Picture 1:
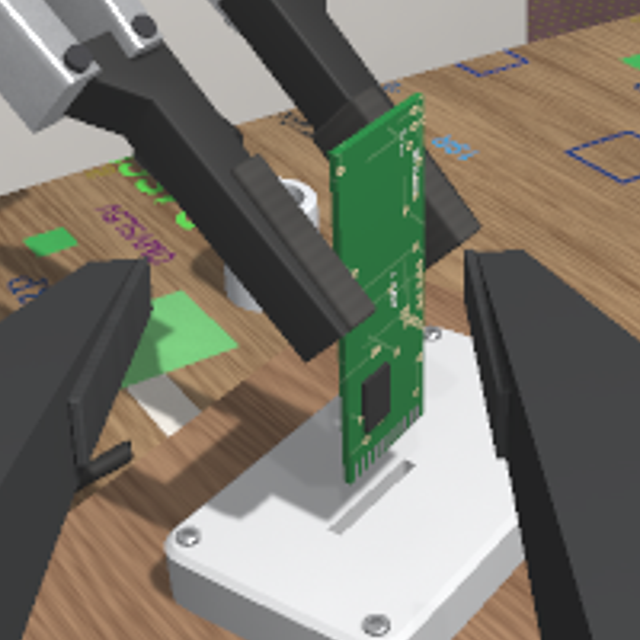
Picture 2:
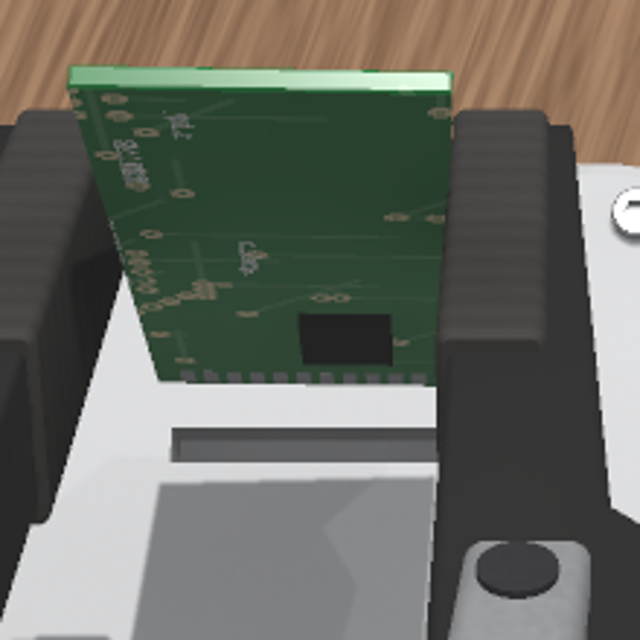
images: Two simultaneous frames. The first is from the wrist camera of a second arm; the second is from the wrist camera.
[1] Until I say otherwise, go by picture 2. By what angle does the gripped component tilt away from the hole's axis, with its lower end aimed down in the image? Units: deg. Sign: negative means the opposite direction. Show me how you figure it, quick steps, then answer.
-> Lower end at x=301, y=376
50 mm back along its center line: x=275, y=182
If it were straight, that would be at x=238, y=218
The difference has a component of 36.3 px up in the image
At about 13.66 px/mm, that's 36.3 / 13.66 = 2.7 mm
Its tail end leans asin(2.7 / 50) = 3° that way, so its lower end points down in the image
Answer: 3
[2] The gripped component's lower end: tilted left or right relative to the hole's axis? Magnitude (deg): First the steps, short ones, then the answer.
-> Lower end at x=301, y=376
50 mm back along its center line: x=275, y=182
If it were straight, that would be at x=238, y=218
The difference has a component of 35.2 px right
At about 14.12 px/mm, that's 35.2 / 14.12 = 2.5 mm
Its tail end leans asin(2.5 / 50) = 3° that way, so its lower end points left
Answer: left, 3 deg
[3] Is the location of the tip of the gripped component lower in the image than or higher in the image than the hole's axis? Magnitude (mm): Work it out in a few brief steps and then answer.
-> Lower end at x=301, y=376, hole at x=313, y=444
Gap along the axis ≈ 13.4 mm
Pushed straight in, it lands at x=313, y=408
Its miss has a component of 36.2 px up in the image
Scale that way ≈ 10.83 px/mm
Offset = 36.2 / 10.83 = 3.3 mm
Answer: higher, 3.3 mm
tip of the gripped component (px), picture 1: x=385, y=447
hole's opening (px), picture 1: x=373, y=496
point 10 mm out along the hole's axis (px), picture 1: x=371, y=456
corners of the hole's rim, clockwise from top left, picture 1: x=327, y=529, x=403, y=459, x=416, y=464, x=340, y=535
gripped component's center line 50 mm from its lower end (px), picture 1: x=380, y=224
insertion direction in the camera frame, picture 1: [0.05, 0.85, 0.52]
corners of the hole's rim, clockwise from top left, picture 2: x=171, y=427, x=456, y=427, x=456, y=461, x=170, y=461
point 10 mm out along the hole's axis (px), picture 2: x=304, y=422
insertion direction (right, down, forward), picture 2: [0.00, 0.39, 0.92]
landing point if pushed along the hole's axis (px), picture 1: x=387, y=501
